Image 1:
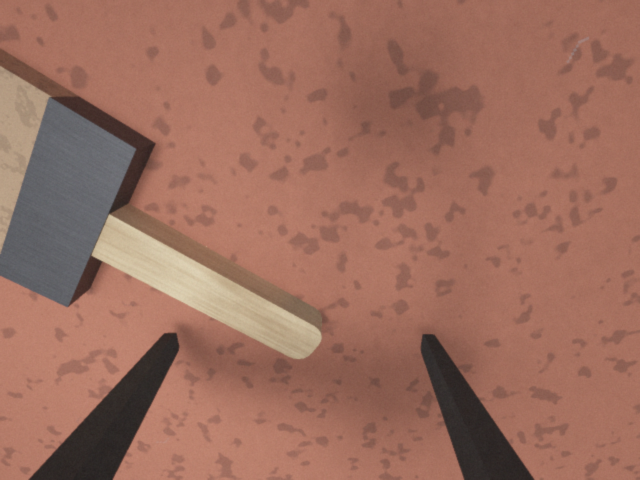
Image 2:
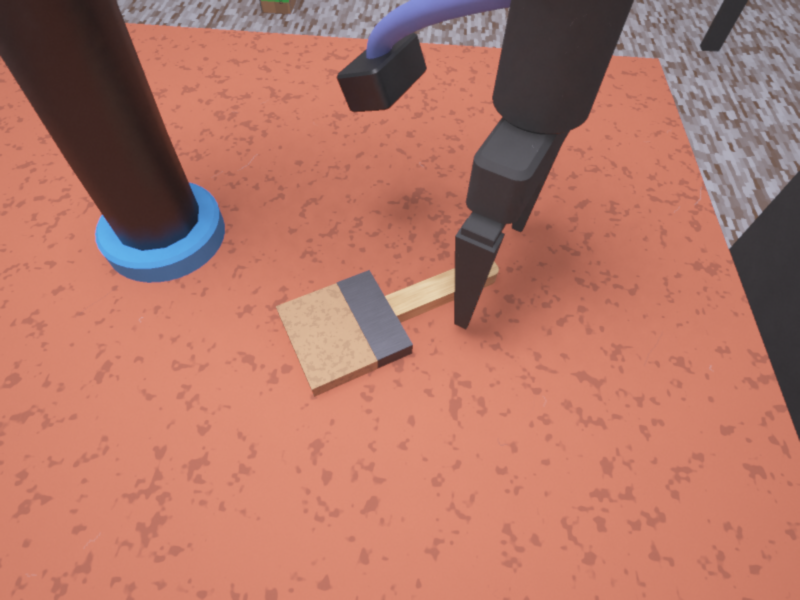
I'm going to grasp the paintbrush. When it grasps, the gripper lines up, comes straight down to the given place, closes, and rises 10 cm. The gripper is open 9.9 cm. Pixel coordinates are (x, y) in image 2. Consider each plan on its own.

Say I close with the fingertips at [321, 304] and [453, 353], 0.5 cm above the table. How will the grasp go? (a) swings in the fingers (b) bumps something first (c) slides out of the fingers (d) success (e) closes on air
b

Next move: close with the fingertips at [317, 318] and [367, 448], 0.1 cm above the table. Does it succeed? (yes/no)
no

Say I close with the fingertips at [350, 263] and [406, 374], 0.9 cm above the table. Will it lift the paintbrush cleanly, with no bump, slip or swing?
Yes

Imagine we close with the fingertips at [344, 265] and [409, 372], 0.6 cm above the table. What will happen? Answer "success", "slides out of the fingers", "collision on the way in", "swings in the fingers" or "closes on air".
success

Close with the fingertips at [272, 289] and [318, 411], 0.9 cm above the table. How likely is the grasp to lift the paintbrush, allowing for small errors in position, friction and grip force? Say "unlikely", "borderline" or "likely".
likely

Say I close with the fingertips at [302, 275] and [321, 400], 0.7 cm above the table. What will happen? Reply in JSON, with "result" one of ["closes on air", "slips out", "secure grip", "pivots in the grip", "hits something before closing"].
{"result": "secure grip"}
